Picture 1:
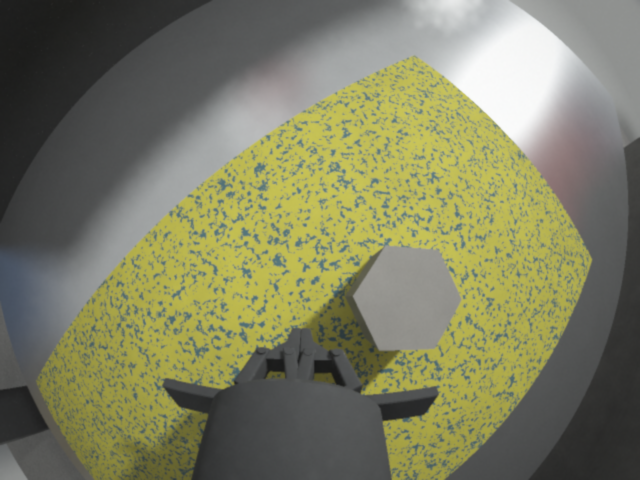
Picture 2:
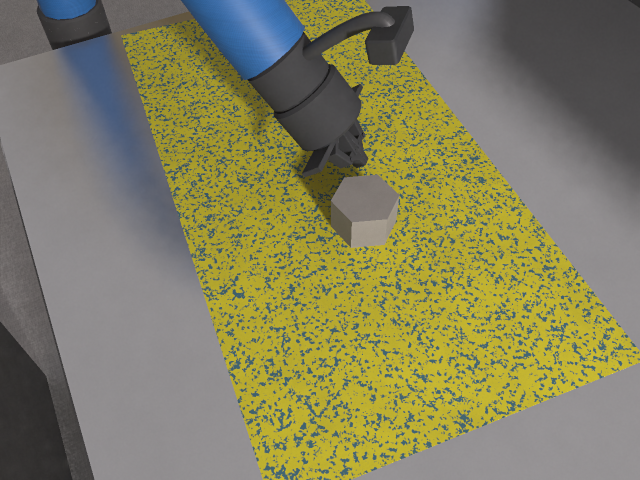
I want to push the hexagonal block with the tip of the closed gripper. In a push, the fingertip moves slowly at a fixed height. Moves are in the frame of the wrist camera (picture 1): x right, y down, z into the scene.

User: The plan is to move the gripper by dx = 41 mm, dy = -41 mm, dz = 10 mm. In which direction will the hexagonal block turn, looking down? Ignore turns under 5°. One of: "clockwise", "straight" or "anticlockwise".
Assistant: clockwise

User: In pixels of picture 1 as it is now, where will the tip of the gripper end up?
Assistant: [365, 268]

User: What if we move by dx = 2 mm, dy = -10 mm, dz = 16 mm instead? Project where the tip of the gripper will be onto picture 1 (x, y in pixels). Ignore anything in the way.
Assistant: [305, 313]

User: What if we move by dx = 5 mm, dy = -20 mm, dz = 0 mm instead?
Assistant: [309, 304]

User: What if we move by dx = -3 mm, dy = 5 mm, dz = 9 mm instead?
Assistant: [298, 336]

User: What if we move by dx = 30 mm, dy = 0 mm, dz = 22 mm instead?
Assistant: [346, 323]

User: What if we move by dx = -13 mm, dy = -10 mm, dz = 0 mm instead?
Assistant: [279, 319]
